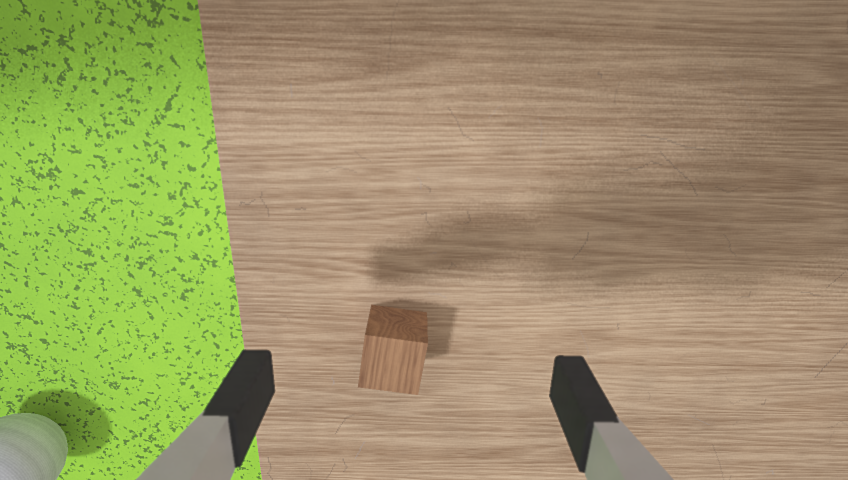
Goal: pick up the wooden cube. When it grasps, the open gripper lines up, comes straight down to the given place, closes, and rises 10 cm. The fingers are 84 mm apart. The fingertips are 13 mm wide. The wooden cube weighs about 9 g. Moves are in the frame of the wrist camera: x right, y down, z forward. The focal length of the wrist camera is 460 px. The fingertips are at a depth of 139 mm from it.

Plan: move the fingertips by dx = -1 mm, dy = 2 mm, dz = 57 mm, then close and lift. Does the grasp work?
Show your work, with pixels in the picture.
Open fingertips: (315, 338) and (512, 342)
Their height above the table: 9 mm
Way in: clear.
The fingers overlap it by 16 mm from their tips.
Width at the pads: 24 mm
Once gripped, the pads press on it head-on.
Weight: about 9 g
Center of mass: (393, 348), 2 mm horizontally from the middle of where it's gripped
The pads can hold that.
Answer: Yes.
